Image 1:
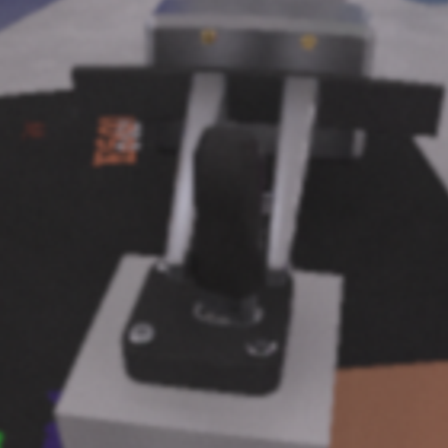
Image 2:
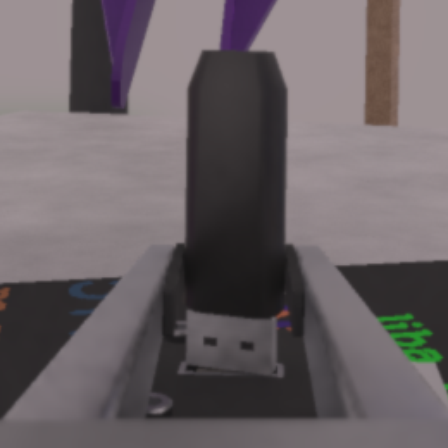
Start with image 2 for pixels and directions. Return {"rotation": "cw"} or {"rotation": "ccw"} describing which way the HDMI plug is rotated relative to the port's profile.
{"rotation": "cw"}

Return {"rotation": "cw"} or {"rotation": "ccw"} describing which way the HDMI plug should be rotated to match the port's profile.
{"rotation": "ccw"}

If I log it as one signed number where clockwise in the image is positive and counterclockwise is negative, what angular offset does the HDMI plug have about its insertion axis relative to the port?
13.6°
